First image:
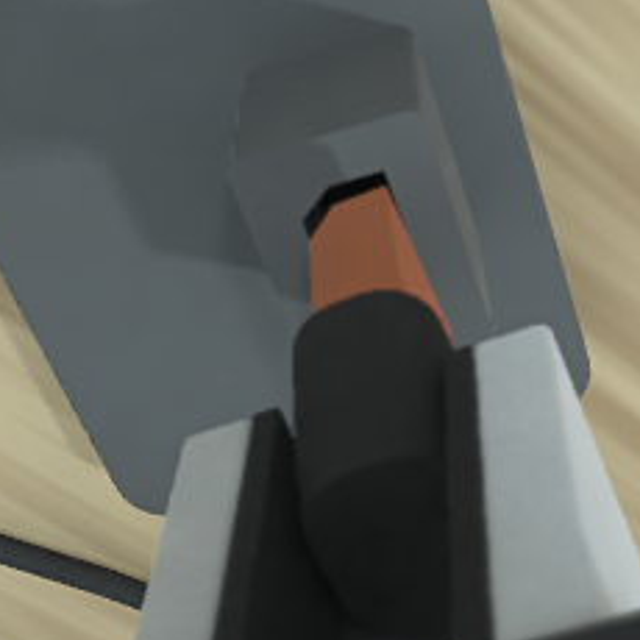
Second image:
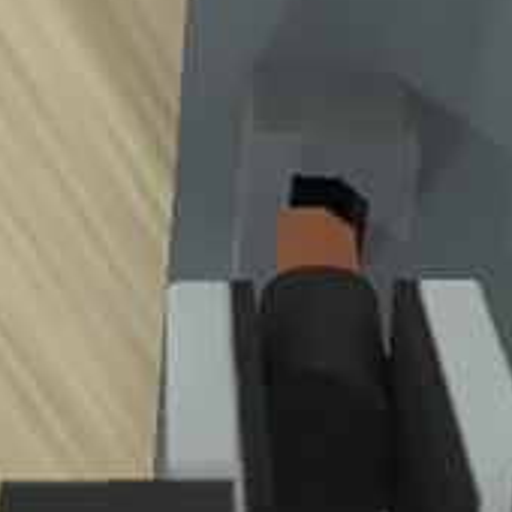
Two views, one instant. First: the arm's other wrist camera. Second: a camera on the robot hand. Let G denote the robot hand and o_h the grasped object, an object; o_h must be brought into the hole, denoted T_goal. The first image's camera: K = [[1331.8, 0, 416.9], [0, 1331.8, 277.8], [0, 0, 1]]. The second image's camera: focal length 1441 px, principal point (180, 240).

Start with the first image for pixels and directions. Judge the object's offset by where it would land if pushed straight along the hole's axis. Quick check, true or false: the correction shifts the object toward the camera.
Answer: False
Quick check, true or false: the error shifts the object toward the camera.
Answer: True
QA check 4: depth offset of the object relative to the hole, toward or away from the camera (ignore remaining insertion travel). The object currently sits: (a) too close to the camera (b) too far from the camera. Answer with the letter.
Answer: a
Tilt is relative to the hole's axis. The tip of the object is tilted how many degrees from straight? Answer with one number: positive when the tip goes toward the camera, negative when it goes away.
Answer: +1.5°
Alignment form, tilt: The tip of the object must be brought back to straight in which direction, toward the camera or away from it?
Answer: The tip must be brought back 1.5° away from the camera.
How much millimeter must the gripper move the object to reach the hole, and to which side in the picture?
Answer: 0.8 mm to the left
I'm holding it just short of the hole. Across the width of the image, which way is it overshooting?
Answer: To the right.
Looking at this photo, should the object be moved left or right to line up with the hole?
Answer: It should be moved left.
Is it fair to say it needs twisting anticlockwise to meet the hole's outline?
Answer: No
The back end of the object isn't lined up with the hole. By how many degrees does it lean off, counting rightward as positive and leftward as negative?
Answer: +3.0°
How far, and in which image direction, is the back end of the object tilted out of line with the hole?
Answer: 3.0° to the right
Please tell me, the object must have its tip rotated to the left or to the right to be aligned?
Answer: To the right.
